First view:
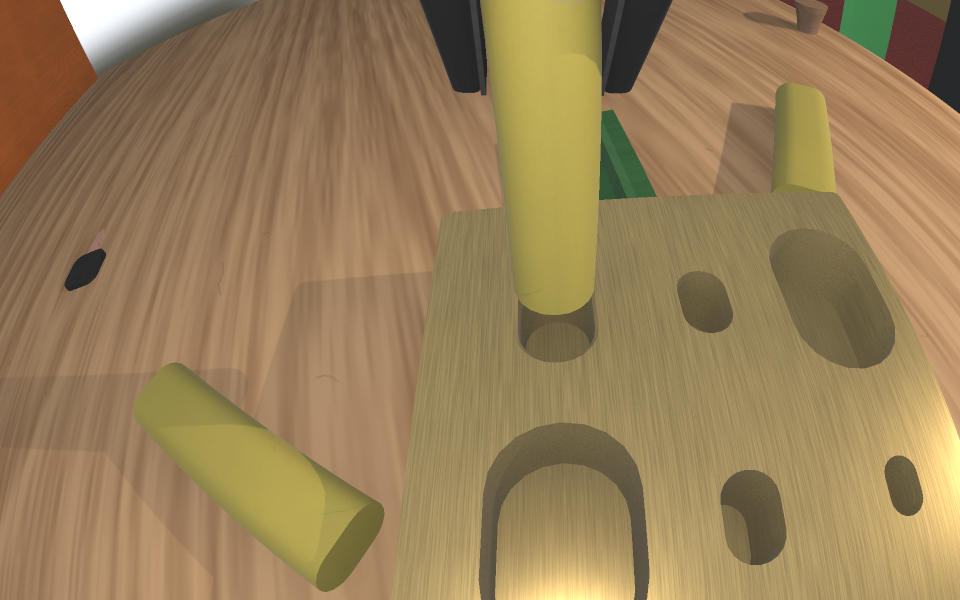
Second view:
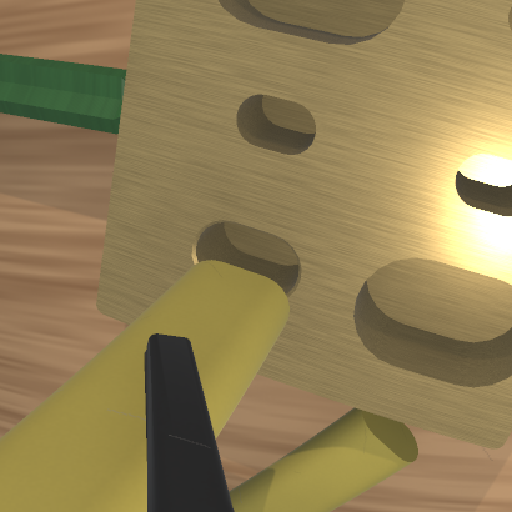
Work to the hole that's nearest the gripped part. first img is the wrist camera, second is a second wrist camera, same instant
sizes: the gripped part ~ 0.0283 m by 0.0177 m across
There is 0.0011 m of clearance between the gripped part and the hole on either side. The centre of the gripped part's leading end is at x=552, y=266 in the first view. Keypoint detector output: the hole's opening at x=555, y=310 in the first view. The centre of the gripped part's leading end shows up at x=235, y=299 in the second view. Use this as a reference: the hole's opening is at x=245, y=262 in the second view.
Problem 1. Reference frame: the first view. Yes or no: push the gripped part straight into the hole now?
No. Tilt the gripped part's rear end 2 deg left, pivoting on its tip. Move the gripped part 4 mm away from the camera. Then push it straight in.
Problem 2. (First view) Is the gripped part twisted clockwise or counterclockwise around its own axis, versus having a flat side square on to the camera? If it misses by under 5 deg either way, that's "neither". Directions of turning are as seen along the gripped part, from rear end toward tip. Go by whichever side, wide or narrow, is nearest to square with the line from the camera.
neither
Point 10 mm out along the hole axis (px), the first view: x=553, y=285
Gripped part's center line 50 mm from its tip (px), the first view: x=543, y=54
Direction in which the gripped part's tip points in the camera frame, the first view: [0.12, 0.65, 0.75]
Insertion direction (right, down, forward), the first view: [0.16, 0.64, 0.75]
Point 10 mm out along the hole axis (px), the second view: x=233, y=277
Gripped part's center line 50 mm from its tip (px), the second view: x=145, y=407
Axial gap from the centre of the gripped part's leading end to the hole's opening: 21 mm
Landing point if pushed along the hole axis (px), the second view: x=259, y=266
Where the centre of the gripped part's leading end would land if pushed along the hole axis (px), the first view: x=557, y=323
